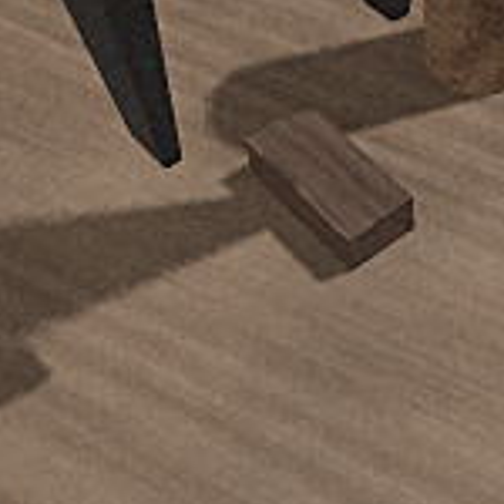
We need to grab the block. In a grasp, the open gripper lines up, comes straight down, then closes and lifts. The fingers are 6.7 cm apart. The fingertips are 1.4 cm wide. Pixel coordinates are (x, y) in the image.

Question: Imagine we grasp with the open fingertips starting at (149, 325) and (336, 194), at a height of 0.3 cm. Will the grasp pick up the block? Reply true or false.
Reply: false
